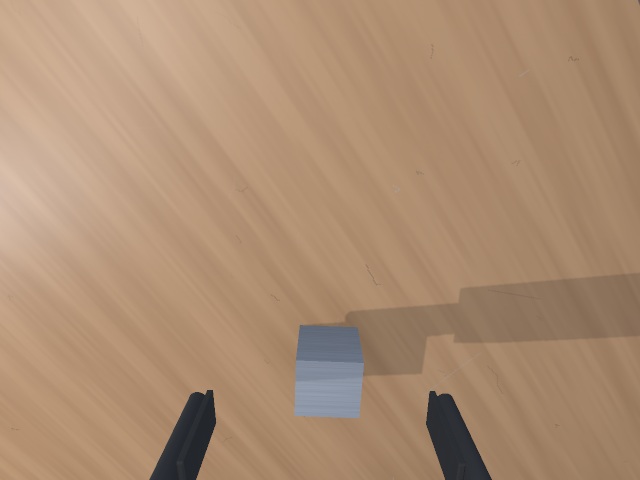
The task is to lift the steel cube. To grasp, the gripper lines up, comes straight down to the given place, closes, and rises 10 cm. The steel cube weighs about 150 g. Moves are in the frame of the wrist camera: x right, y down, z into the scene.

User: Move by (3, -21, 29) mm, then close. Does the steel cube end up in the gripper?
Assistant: No.

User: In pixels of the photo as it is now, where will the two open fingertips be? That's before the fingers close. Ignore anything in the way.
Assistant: (241, 326) and (415, 327)

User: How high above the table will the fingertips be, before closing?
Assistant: 13 mm

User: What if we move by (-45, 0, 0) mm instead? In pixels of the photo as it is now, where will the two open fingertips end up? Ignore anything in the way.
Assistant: (85, 406) and (297, 407)

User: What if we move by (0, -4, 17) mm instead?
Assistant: (227, 377) and (415, 378)

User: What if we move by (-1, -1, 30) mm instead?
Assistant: (233, 373) and (405, 374)

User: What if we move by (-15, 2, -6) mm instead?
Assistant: (163, 419) and (386, 420)

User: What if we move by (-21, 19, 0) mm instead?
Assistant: (154, 459) and (366, 461)

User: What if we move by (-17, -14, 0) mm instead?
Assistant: (165, 367) and (377, 368)

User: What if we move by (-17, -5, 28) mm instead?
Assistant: (192, 364) and (367, 365)
